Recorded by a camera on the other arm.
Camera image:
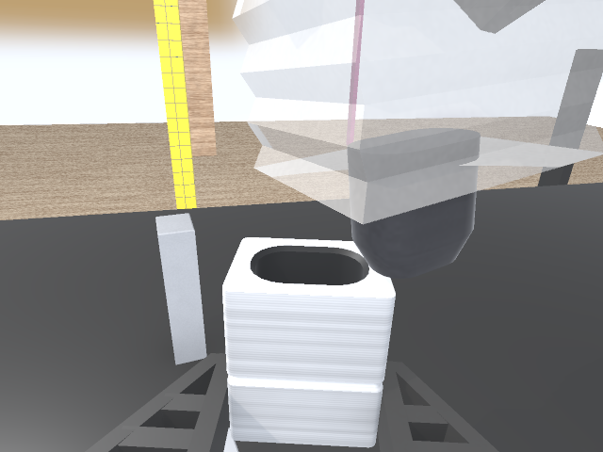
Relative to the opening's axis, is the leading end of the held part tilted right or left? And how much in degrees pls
right, 7 degrees
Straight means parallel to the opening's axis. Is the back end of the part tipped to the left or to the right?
left
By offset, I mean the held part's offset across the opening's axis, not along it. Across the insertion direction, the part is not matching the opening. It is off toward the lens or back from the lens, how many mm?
Toward the lens, 3.3 mm.
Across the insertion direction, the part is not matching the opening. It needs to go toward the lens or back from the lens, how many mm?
Back from the lens, 3.3 mm.
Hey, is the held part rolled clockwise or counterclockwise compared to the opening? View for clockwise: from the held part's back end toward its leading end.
counterclockwise
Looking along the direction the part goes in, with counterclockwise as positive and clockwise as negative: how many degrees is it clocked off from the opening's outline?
28°
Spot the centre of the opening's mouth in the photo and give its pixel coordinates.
(309, 263)
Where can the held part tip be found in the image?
(412, 259)
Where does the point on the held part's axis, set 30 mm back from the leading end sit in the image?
(413, 44)
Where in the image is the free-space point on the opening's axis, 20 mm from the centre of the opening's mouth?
(314, 145)
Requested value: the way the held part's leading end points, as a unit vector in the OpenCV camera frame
[0.10, 0.92, 0.37]
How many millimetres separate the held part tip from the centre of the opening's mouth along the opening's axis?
4.4 mm
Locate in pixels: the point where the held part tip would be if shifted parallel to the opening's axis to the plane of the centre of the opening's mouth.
(408, 283)
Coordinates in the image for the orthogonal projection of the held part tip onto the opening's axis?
(310, 240)
